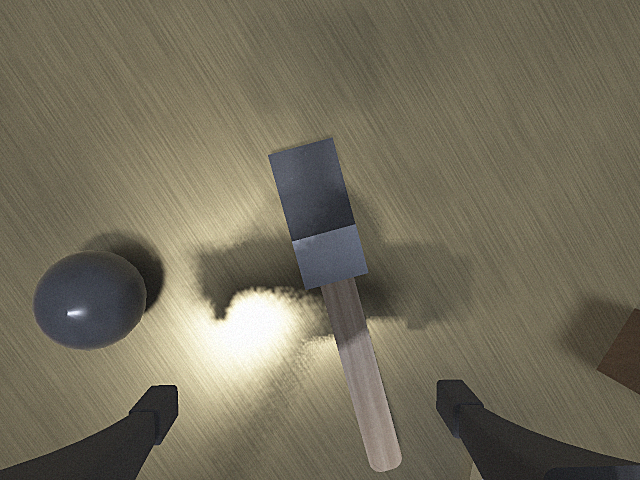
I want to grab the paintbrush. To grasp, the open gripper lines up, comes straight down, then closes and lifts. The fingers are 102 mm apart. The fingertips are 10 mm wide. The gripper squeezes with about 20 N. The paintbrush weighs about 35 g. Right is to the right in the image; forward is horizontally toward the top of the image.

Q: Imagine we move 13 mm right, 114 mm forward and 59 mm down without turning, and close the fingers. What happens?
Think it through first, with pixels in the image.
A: Open fingertips: (234, 130) and (430, 130)
Their height above the table: 4 mm
Way in: clear.
The fingers overlap it by 8 mm from their tips.
They only catch its edge, so the first finger pushes it aside.
Answer: A finger catches its edge, and pushes it aside.

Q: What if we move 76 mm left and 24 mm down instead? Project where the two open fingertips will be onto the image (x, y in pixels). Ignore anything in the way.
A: (22, 376) and (252, 372)

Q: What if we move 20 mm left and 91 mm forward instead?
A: (115, 166) and (389, 166)

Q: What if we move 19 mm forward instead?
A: (176, 353) and (437, 348)
